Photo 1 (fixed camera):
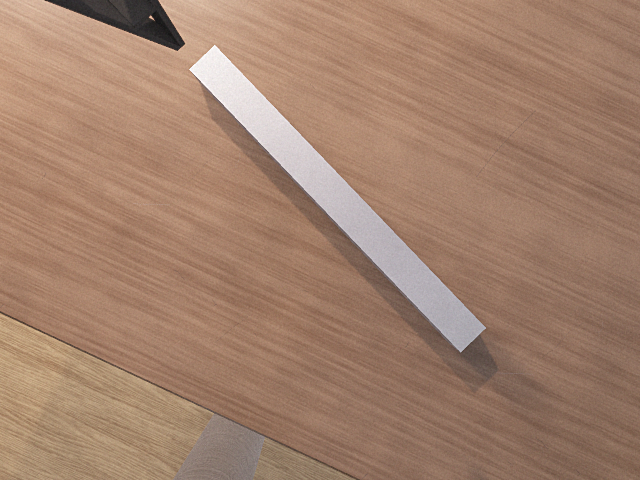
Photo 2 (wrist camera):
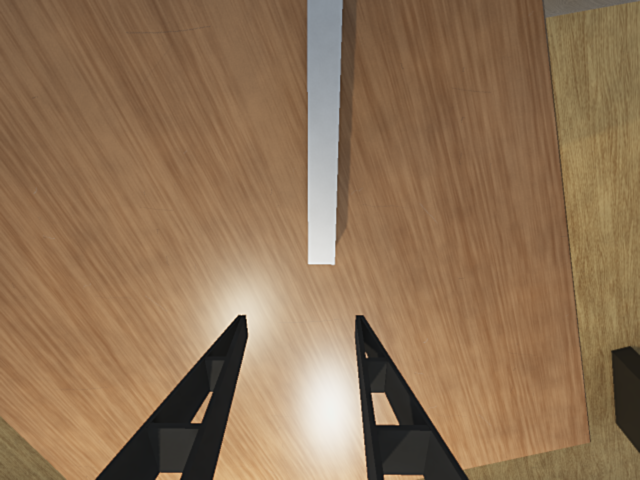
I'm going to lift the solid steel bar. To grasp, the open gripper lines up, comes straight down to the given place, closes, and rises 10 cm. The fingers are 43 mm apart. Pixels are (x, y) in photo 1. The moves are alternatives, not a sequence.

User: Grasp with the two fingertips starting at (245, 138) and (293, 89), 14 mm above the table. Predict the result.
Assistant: It swings in the fingers, since they grip too far from its center of mass.

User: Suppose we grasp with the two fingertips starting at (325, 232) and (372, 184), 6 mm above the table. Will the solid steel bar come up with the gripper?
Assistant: Yes
